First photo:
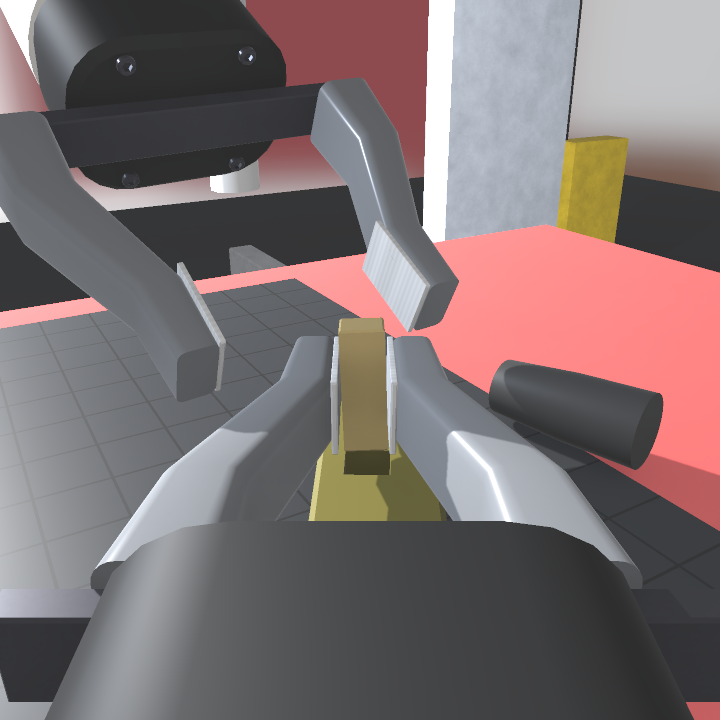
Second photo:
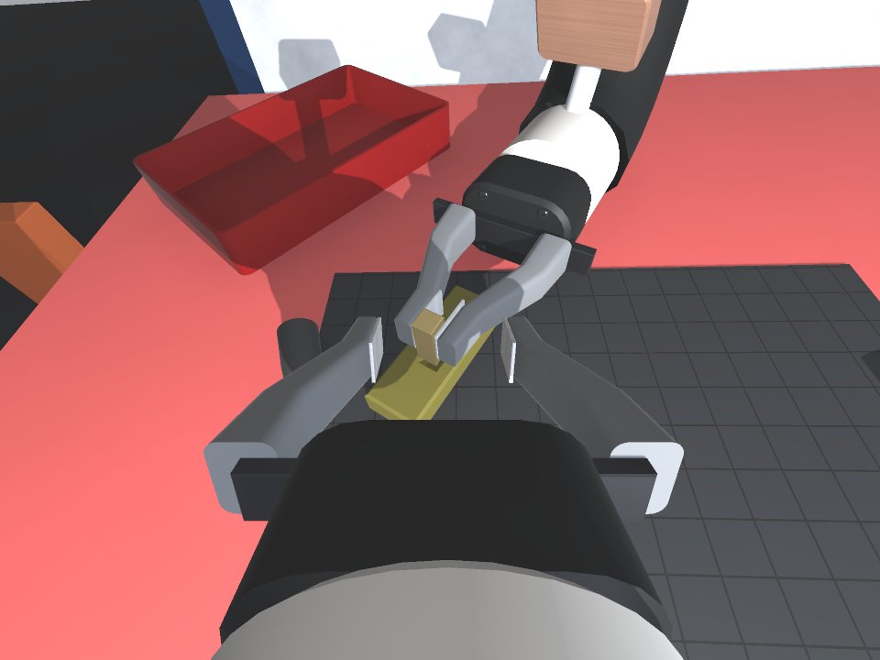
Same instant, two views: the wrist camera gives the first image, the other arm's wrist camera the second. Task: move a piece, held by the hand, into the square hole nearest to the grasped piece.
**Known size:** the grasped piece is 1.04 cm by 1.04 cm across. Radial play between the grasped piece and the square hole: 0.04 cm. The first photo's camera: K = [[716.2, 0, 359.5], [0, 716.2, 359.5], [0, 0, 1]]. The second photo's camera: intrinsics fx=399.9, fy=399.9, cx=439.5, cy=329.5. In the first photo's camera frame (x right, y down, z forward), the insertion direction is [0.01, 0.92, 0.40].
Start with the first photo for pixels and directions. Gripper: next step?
Tilt the piece's top 4.0° towards the camera, pivoting on its tip. Then guide it straight in.
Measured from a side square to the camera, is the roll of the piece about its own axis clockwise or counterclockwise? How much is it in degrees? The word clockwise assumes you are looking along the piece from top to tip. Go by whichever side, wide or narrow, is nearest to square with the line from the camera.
0.7° clockwise
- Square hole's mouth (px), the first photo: [367, 462]
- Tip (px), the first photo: [366, 442]
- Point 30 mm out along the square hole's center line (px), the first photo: [367, 349]
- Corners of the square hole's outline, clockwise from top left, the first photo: [345, 450], [389, 450], [390, 474], [343, 474]
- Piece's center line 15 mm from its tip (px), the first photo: [363, 384]
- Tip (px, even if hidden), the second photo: [432, 353]
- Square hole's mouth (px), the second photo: [433, 359]
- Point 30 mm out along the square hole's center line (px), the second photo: [428, 323]
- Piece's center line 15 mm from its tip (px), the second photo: [430, 338]
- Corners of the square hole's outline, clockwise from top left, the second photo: [430, 346], [448, 355], [436, 372], [418, 362]
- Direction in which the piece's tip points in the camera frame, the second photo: [0.06, 0.53, 0.85]
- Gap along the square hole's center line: 0.0056 m
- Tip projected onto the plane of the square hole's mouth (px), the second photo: [433, 359]
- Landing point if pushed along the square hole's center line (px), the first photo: [366, 461]
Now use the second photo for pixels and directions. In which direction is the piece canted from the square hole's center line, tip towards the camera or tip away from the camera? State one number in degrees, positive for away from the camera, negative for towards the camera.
4.3
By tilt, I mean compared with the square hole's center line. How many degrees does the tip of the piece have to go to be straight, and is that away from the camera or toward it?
4.3°, toward the camera
